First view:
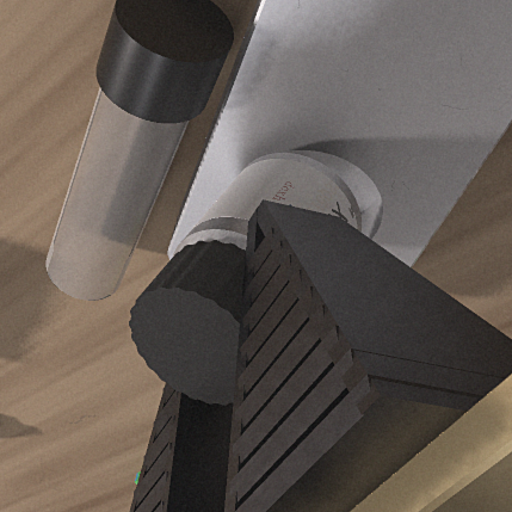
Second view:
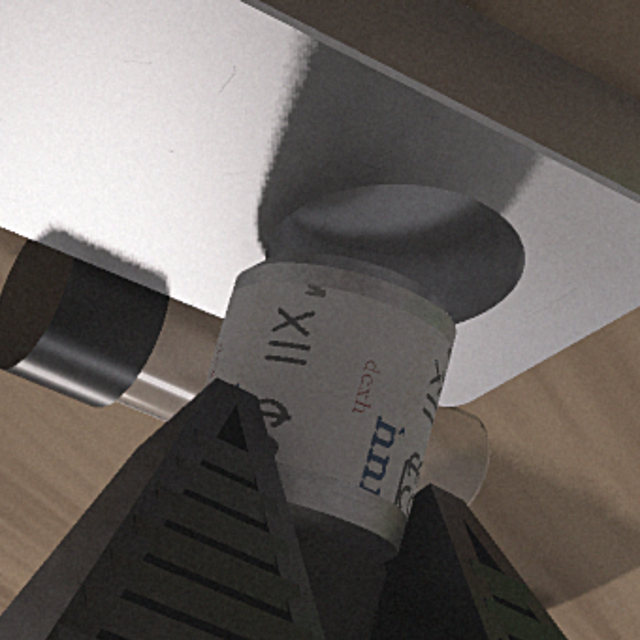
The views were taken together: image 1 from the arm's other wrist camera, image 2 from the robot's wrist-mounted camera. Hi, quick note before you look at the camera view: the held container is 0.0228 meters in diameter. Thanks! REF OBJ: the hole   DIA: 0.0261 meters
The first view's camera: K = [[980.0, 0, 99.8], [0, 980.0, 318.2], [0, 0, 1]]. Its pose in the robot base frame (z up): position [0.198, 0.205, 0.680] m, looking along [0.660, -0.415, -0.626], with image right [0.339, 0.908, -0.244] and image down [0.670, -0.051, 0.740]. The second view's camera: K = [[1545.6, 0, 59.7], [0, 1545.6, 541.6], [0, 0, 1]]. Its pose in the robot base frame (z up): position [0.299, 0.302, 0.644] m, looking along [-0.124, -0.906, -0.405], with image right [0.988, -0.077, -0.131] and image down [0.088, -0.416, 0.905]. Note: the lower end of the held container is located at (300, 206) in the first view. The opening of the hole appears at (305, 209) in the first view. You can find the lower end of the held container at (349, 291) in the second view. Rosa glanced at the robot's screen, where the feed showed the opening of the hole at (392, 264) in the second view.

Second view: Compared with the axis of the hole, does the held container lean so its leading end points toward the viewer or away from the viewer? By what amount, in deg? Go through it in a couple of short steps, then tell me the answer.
If it were straight, the held container would be seen about 56° from end-on
It's seen about 71° from end-on
Its back end leans 71 - 56 = 15° away from the viewer, so its leading end points toward the viewer
Answer: Toward, 15°

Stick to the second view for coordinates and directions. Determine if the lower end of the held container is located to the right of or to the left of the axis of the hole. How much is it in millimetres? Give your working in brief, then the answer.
Leading end at (349, 291), hole at (392, 264)
Gap along the axis ≈ 4.0 mm
Pushed straight in, it lands at (351, 258)
Its miss has a component of 41.6 px to the left
Scale that way ≈ 9.94 px/mm
Offset = 41.6 / 9.94 = 4.2 mm
Answer: Left, 4.2 mm

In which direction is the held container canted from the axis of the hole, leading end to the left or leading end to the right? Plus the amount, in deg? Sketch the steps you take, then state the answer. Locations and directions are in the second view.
Leading end at (349, 291)
20 mm back along its center line: (297, 477)
If it were straight, that would be at (337, 465)
The difference has a component of 40.6 px to the left
At about 10.34 px/mm, that's 40.6 / 10.34 = 3.9 mm
Its back end leans asin(3.9 / 20) = 11° that way, so its leading end points to the right
Answer: Right, 11°

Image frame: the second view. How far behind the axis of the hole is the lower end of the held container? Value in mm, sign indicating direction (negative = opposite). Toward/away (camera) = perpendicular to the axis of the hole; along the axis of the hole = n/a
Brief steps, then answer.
The second view: leading end at (349, 291), hole at (392, 264)
The first view: leading end at (300, 206), hole at (305, 209)
Let g be the gap along the axis, d the offset away from the second view's camera, and s the offset to the right in the second view
s ≈ -4.2 mm
In the second view it looks 2.8 mm out along the axis: 0.82 g + 0.57 d + 0.01 s = 2.8
In the first view it looks -0.8 mm across the axis (right is positive): -0.92 d + 0.38 s = -0.8
Solving: g = 4.1 mm, d = -0.9 mm
Answer: -0.9
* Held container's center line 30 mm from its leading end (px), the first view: (220, 311)
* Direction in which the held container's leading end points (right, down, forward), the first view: [0.53, -0.60, 0.61]
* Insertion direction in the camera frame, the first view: [0.24, -0.74, 0.63]
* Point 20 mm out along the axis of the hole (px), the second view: (383, 435)
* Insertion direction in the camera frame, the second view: [0.13, -0.90, 0.40]
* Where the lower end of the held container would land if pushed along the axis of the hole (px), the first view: (303, 190)

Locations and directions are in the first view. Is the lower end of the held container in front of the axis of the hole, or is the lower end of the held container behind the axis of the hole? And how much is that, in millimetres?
In front, 4.2 mm

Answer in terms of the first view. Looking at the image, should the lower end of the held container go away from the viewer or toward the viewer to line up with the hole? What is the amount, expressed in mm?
Away, 4.2 mm
